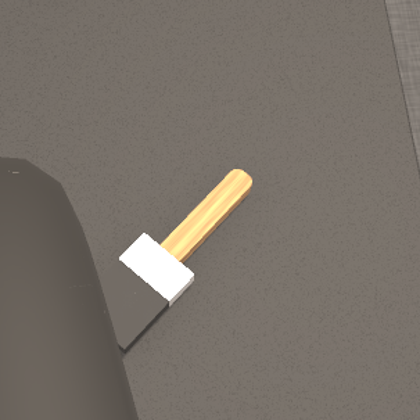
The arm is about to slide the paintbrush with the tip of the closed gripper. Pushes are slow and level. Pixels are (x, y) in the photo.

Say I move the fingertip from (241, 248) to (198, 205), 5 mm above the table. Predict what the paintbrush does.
It slides, and turns counterclockwise by about 20° (seen from above).
